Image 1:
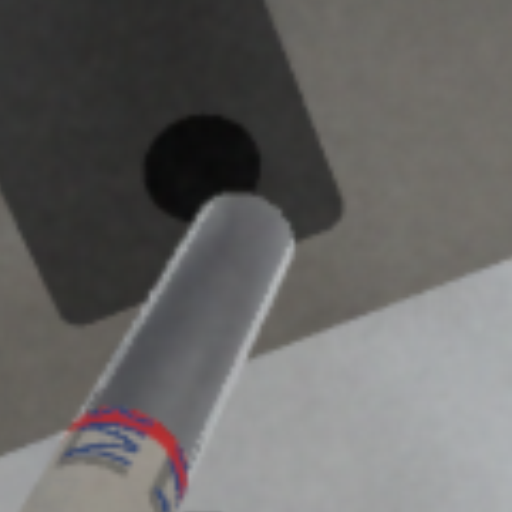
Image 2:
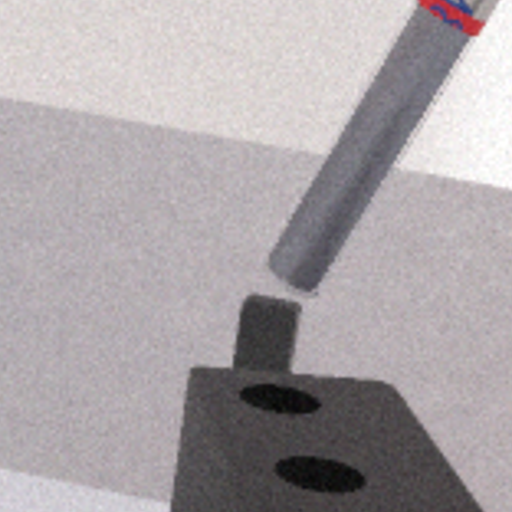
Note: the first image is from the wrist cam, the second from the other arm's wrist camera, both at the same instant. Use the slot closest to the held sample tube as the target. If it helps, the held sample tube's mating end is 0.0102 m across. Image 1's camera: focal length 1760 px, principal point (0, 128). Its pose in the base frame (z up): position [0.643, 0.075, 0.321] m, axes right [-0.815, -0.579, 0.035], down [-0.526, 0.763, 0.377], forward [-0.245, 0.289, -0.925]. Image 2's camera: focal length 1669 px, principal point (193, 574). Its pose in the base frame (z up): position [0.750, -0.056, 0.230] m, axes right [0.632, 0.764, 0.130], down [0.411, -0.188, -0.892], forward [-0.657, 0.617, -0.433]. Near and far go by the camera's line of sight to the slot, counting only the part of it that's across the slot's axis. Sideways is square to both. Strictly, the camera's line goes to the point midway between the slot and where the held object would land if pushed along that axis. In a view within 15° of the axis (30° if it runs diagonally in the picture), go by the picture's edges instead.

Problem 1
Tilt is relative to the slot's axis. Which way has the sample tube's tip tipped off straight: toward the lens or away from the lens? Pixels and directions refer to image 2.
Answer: Away from the lens, by 4°.
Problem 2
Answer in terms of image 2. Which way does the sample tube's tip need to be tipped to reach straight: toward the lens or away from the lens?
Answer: Toward the lens, by 4°.
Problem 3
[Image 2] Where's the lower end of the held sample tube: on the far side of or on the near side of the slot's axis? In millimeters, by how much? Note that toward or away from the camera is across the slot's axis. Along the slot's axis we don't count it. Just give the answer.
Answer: 0.7 mm to the near side
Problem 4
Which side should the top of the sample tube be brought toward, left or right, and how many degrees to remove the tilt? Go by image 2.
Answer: Left, 21°
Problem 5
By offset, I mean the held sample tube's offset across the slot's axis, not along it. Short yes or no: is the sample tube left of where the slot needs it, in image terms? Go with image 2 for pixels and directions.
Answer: Yes
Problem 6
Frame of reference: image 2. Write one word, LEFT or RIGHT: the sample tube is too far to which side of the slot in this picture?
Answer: LEFT
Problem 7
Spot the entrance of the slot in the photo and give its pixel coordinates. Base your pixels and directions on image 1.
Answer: (201, 169)
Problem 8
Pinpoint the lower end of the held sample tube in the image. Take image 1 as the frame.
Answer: (245, 236)
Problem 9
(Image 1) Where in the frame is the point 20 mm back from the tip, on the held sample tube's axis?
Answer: (197, 325)
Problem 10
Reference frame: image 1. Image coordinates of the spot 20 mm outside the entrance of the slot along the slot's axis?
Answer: (230, 249)
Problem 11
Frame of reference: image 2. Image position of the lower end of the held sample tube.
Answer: (287, 280)
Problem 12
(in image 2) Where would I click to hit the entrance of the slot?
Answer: (280, 399)
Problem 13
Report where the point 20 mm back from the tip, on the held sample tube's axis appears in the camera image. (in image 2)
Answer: (356, 167)
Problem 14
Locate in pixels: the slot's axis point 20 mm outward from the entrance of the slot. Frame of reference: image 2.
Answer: (300, 275)
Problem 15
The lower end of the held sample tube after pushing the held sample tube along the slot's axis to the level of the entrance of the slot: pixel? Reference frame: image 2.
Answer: (268, 398)
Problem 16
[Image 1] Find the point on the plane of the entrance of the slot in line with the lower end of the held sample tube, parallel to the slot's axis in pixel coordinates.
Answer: (216, 161)
